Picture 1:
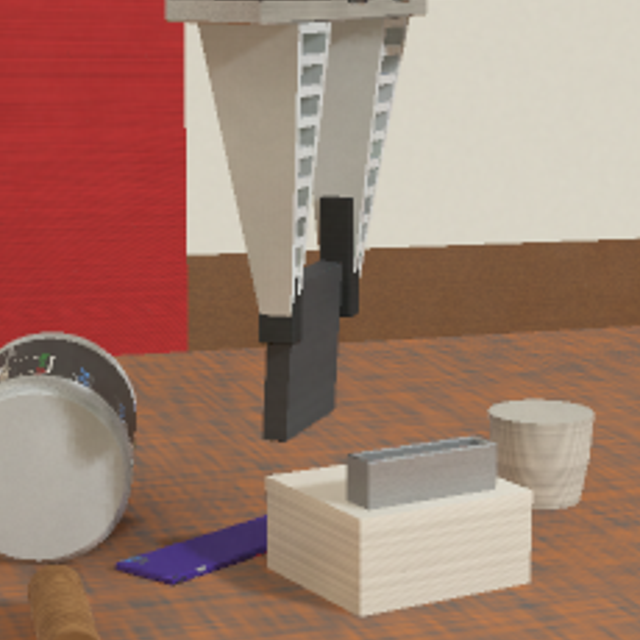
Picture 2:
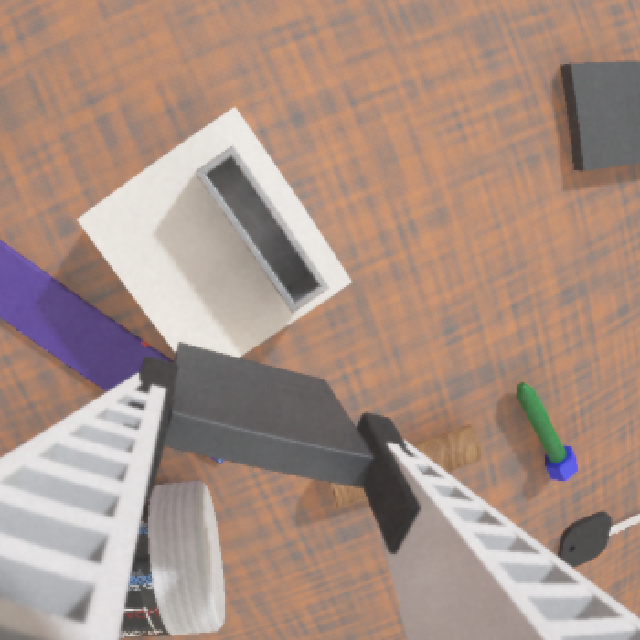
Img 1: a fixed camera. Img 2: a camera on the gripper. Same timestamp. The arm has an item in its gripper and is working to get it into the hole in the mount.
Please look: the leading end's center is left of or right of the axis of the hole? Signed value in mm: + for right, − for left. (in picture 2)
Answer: -12.3
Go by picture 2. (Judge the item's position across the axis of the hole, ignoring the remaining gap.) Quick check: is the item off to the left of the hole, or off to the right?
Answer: It's off to the left.
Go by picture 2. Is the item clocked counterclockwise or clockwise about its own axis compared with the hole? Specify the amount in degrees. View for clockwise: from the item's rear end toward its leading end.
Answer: counterclockwise, 39°
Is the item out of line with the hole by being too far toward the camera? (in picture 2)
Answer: No
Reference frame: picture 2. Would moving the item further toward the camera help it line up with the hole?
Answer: Yes
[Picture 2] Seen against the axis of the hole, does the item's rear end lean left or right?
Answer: right
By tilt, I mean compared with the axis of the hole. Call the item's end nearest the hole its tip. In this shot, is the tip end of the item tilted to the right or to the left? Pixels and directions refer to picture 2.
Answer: It's tilted to the left.
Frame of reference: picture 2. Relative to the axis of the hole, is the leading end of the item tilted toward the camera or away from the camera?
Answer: away
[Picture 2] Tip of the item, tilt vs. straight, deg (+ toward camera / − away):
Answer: -2°
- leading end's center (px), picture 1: (299, 424)
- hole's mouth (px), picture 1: (422, 448)
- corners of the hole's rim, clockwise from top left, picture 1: (356, 453), (472, 437), (487, 442), (370, 459)
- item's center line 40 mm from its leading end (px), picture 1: (306, 279)
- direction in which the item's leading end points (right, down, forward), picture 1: [-0.08, 0.96, 0.26]
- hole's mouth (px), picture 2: (264, 231)
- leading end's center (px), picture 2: (249, 373)
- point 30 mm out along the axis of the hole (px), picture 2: (278, 253)
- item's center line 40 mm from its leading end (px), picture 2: (270, 449)
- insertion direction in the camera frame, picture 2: [-0.01, -0.21, 0.98]
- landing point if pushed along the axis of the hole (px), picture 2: (248, 365)
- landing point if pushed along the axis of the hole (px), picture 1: (299, 442)
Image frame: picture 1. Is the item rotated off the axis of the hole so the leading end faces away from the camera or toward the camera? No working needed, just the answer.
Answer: away
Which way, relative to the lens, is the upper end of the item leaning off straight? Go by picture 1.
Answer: Toward the lens
